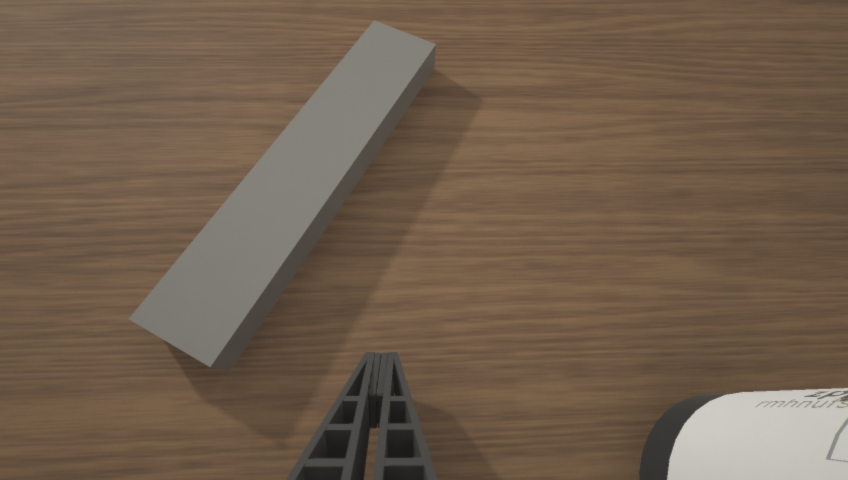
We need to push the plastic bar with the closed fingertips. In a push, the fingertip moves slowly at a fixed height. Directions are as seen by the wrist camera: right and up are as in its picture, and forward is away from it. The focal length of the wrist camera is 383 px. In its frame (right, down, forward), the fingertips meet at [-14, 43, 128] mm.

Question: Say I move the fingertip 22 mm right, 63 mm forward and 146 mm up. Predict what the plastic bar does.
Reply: It slides along with almost no turn.
